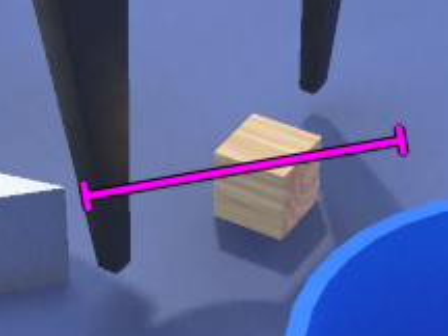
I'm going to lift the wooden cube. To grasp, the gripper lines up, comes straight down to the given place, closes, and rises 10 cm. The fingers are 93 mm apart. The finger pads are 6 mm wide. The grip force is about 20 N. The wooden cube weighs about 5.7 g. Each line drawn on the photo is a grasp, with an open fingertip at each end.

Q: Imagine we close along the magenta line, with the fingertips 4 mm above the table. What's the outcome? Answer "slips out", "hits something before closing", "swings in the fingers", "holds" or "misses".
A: slips out
